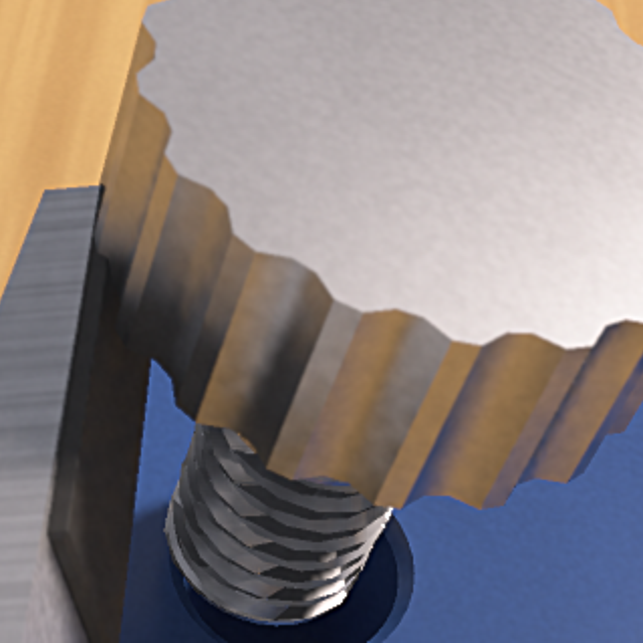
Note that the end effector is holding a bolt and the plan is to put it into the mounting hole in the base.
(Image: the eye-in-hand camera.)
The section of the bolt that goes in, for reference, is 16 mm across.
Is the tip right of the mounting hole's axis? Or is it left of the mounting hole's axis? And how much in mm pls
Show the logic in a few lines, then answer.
Tip at (262, 542), mounting hole at (292, 559)
Gap along the axis ≈ 2.0 mm
Pushed straight in, it lands at (259, 557)
Its miss has a component of 33.1 px left
Scale that way ≈ 12.76 px/mm
Offset = 33.1 / 12.76 = 2.6 mm
=> 2.6 mm left
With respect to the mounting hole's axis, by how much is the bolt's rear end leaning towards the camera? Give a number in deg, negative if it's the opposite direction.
-2
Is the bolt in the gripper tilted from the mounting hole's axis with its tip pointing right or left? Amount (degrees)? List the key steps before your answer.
Tip at (262, 542)
30 mm back along its center line: (371, 281)
If it were straight, that would be at (319, 276)
The difference has a component of 52.4 px right
At about 14.99 px/mm, that's 52.4 / 14.99 = 3.5 mm
Its rear end leans asin(3.5 / 30) = 7° that way, so its tip points left
=> 7° left
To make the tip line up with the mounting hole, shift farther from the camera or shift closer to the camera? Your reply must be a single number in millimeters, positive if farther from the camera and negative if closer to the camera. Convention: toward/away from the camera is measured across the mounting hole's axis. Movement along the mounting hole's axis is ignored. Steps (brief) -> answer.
Tip at (262, 542), mounting hole at (292, 559)
Gap along the axis ≈ 2.0 mm
Pushed straight in, it lands at (259, 557)
Its miss has a component of 4.7 px closer to the camera
Scale that way ≈ 10.61 px/mm
Offset = 4.7 / 10.61 = 0.4 mm
=> 0.4
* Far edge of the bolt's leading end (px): (278, 471)
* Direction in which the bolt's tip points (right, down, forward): [-0.27, 0.72, 0.64]
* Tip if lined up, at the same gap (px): (296, 544)
